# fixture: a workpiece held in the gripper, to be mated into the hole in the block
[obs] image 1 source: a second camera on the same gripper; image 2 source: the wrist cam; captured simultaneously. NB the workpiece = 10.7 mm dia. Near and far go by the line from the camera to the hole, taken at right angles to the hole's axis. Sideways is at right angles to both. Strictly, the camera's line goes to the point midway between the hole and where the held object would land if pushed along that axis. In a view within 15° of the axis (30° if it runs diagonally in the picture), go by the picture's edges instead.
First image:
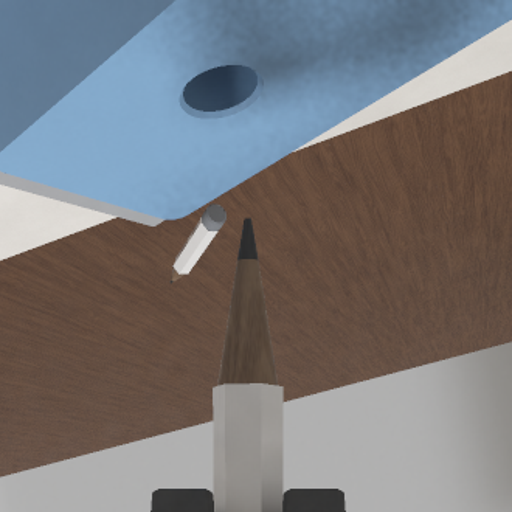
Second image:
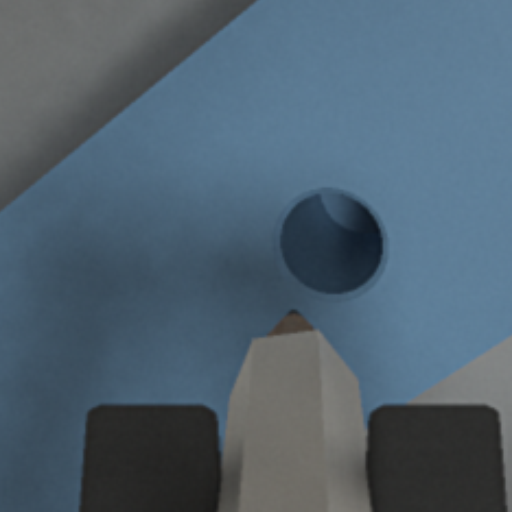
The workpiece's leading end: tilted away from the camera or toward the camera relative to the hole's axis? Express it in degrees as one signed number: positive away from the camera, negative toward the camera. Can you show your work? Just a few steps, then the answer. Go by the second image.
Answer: Leading end at [293, 314]
30 mm back along its center line: [293, 410]
If it were straight, that would be at [217, 440]
The difference has a component of 61.4 px toward the camera
At about 11.11 px/mm, that's 61.4 / 11.11 = 5.5 mm
Its tail end leans asin(5.5 / 30) = 11° that way, so its leading end points away from the camera
Final answer: +11
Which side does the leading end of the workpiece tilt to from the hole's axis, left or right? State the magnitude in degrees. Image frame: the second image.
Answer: Left, 7°
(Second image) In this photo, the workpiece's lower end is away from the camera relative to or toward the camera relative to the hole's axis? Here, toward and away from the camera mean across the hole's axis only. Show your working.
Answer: The second image: leading end at [293, 314], hole at [330, 246]
The first image: leading end at [247, 218], hole at [221, 93]
Let g be the gap along the axis, d the offset away from the second image's camera, and s the offset to the right in the second image
s ≈ 0.4 mm
In the second image it looks 7.4 mm out along the axis: 0.35 g + 0.94 d = 7.4
In the first image it looks 16.0 mm out along the axis: 0.87 g - 0.41 d - 0.28 s = 16.0
Solving: g = 18.9 mm, d = 0.8 mm
Final answer: Away
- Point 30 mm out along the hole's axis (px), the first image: [263, 295]
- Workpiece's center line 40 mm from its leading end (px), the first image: [247, 493]
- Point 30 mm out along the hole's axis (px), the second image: [268, 346]
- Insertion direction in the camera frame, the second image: [0.20, -0.47, 0.86]
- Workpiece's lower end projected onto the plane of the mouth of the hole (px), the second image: [330, 254]
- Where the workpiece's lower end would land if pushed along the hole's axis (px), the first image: [221, 89]
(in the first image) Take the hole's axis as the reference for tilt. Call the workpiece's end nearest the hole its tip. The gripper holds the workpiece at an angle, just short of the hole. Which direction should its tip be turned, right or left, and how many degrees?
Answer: Left, 12 degrees
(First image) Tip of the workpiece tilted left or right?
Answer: Right
